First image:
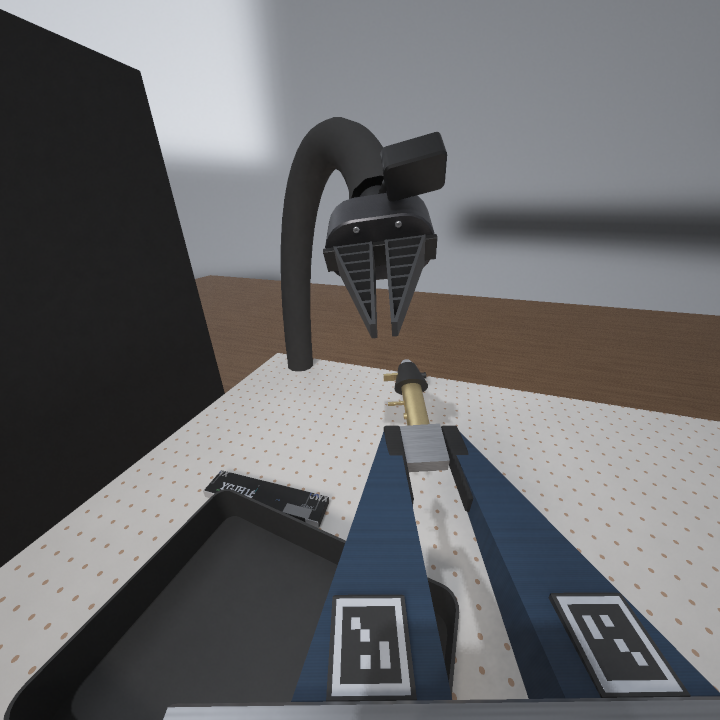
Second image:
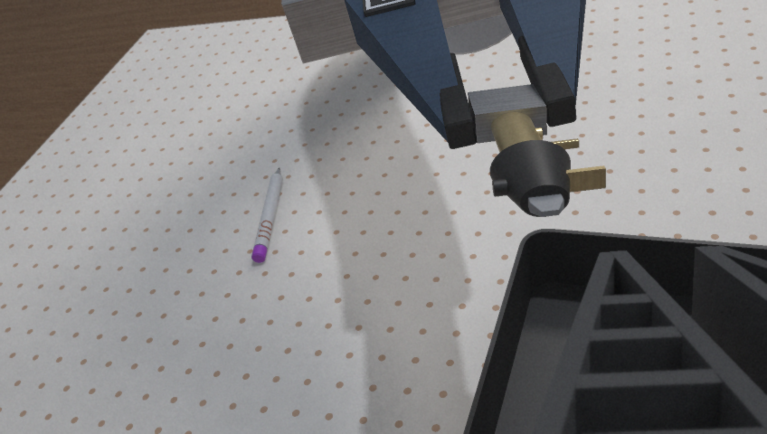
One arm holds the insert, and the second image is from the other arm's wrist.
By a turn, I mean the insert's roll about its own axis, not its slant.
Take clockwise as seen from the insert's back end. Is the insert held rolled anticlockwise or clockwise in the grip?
Anticlockwise
